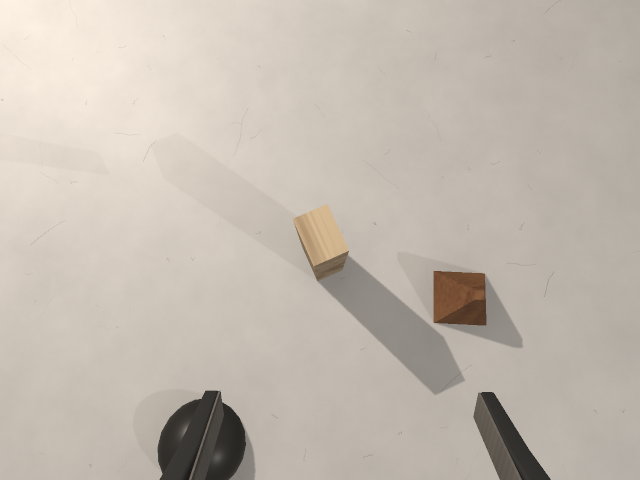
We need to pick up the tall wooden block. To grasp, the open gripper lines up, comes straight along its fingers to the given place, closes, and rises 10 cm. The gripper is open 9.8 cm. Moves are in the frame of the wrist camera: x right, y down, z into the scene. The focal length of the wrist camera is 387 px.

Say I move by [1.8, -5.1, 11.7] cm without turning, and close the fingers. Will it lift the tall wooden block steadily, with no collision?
No.

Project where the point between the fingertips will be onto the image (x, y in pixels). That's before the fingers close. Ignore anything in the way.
[362, 257]

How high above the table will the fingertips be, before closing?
8.5 cm

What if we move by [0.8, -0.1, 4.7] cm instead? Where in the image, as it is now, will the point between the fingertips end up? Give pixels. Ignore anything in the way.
[357, 362]

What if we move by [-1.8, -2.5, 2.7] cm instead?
[304, 324]

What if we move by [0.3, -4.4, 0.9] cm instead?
[354, 286]

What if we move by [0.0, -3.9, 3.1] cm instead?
[343, 292]

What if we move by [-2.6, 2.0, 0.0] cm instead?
[280, 455]

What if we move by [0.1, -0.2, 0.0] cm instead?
[350, 398]

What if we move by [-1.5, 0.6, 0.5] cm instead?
[311, 412]

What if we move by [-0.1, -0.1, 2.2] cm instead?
[342, 380]
